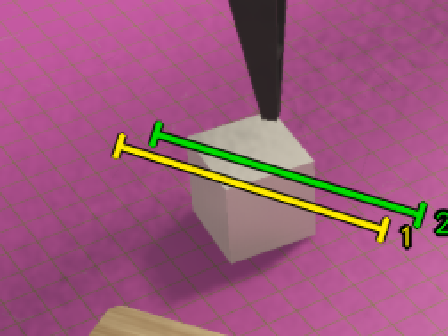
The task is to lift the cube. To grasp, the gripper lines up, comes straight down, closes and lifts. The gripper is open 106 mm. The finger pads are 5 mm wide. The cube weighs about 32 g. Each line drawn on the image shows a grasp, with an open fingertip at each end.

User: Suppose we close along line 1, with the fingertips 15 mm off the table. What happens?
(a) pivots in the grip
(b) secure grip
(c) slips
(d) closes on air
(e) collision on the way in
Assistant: b
